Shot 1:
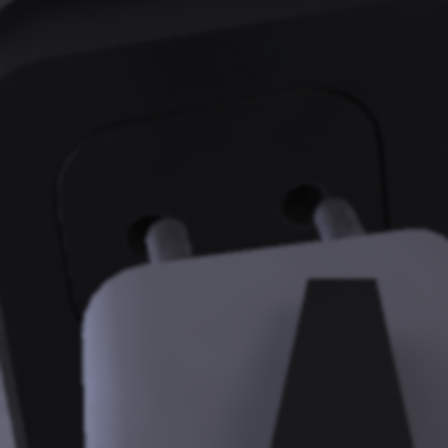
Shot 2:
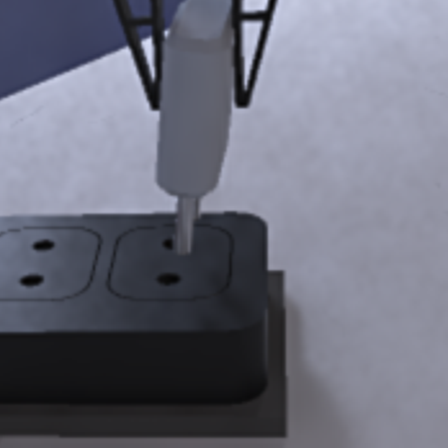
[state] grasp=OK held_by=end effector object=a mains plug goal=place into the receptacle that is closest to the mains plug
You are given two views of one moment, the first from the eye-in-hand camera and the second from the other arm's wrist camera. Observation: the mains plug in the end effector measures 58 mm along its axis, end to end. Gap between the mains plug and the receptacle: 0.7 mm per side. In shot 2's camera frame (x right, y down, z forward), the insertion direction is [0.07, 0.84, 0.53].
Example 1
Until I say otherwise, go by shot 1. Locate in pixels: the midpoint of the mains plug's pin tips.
(251, 224)

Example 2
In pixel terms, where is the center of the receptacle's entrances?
(228, 221)

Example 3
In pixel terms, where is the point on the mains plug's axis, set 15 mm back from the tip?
(272, 288)

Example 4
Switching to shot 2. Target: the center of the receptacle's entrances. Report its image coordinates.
(171, 260)

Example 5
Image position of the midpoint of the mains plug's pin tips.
(186, 234)

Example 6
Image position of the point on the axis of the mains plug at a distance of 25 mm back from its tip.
(194, 145)

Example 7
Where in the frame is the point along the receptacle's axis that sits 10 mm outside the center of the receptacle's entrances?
(169, 227)

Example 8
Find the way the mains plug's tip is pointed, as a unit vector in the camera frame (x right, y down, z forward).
[-0.04, 0.84, 0.54]

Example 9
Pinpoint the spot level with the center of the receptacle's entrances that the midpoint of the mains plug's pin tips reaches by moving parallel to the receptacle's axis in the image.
(188, 263)

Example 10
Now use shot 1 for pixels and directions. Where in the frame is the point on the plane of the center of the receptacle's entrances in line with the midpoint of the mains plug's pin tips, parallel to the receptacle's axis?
(239, 185)

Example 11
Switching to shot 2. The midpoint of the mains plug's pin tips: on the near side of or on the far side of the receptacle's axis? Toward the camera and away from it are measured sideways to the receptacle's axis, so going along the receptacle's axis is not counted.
Near side

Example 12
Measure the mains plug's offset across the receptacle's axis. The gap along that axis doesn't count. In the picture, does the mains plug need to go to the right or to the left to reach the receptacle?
It needs to go to the left.

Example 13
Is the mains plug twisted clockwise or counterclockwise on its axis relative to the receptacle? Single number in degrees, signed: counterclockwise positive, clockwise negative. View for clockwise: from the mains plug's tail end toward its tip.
-4

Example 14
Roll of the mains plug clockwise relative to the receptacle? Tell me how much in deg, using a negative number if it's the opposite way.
4

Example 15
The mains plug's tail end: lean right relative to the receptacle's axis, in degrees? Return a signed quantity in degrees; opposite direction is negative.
7

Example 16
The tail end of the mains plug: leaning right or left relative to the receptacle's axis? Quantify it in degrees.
7° right

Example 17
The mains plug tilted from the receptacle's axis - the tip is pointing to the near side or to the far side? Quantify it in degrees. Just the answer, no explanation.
1° to the far side
